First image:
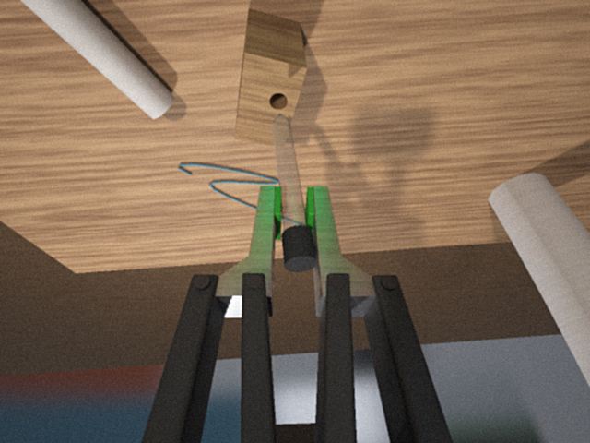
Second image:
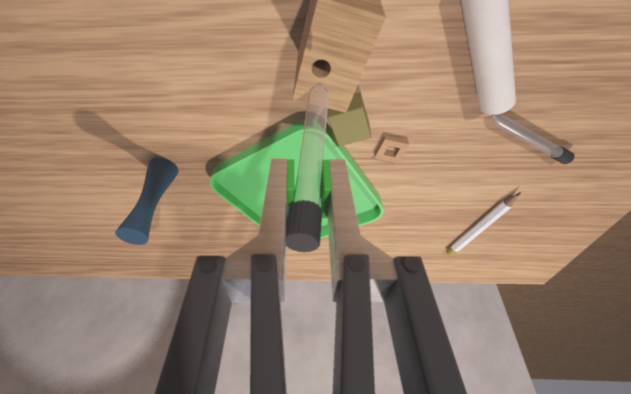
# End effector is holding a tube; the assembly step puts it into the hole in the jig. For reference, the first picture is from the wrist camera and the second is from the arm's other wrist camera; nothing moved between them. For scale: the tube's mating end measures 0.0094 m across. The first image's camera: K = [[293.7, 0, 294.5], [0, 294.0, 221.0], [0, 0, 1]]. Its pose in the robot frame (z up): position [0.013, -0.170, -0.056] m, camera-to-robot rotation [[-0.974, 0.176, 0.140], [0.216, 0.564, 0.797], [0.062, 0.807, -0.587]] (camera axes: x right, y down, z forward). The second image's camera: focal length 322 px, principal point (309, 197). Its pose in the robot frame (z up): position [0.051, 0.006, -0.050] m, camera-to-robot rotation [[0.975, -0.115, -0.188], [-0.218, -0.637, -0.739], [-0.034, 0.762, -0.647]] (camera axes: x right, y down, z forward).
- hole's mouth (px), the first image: (278, 101)
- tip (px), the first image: (280, 115)
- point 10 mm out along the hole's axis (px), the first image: (278, 111)
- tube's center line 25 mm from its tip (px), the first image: (284, 144)
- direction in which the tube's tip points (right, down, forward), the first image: [-0.11, -0.79, 0.60]
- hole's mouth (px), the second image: (321, 68)
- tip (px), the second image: (319, 84)
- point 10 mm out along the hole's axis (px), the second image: (320, 78)
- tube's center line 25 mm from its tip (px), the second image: (316, 115)
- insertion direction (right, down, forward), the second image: [0.03, -0.76, 0.65]
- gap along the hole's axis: 14.4 mm
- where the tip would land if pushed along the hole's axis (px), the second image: (320, 70)
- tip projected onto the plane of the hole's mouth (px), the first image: (279, 100)
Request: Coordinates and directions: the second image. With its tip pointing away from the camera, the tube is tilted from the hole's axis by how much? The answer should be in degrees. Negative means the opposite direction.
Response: -1
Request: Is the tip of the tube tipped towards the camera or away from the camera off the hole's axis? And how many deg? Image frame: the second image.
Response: 1 deg towards
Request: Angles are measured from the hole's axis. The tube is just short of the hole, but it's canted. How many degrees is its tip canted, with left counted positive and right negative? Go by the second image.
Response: -3°
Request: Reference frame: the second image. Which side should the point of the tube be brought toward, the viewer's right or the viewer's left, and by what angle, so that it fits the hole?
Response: The viewer's left, 3°
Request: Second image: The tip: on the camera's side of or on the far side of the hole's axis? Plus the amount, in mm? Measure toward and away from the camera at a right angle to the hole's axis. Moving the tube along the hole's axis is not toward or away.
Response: 0.7 mm to the far side
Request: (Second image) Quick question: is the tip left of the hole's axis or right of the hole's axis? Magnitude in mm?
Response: 0.5 mm left
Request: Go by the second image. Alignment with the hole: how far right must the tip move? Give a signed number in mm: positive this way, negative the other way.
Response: 0.5
